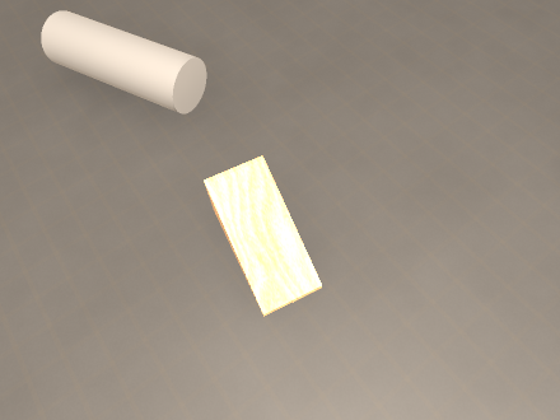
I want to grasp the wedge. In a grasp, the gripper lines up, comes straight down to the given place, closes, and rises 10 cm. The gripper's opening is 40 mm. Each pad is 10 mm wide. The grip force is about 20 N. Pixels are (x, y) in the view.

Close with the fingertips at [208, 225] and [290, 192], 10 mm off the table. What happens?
It's held firmly, and lifts cleanly.
